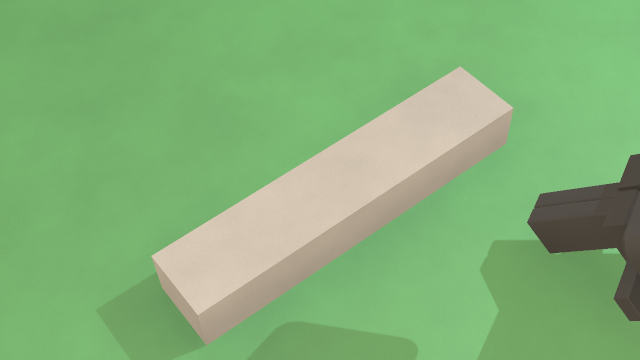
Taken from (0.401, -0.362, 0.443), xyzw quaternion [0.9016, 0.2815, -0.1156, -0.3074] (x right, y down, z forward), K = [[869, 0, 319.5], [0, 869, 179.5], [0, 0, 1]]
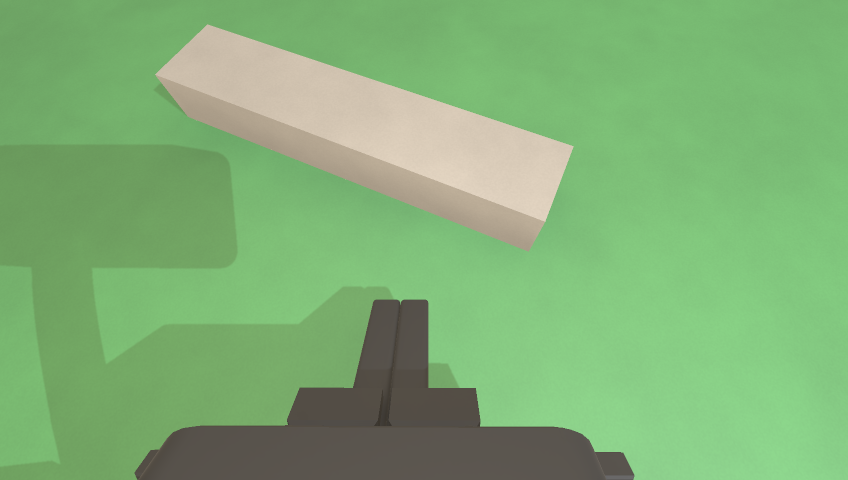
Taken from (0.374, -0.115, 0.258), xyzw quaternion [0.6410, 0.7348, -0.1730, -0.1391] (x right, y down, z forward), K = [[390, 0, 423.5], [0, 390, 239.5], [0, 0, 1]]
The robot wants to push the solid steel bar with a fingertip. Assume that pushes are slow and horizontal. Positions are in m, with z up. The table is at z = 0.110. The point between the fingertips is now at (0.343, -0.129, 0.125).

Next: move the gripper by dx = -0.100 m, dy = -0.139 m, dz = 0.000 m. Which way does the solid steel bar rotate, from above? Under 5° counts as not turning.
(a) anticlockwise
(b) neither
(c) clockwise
b

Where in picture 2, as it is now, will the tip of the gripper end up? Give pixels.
(150, 79)

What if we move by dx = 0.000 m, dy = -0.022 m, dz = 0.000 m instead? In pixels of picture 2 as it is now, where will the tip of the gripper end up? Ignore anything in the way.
(338, 314)

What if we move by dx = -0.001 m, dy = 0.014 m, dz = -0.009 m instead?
(442, 330)

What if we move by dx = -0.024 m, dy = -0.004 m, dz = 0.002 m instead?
(400, 256)

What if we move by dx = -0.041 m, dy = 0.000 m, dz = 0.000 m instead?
(419, 219)

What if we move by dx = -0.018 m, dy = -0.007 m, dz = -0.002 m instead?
(390, 274)

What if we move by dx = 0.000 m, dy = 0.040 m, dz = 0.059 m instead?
(577, 278)

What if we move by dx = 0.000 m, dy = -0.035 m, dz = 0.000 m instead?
(304, 309)
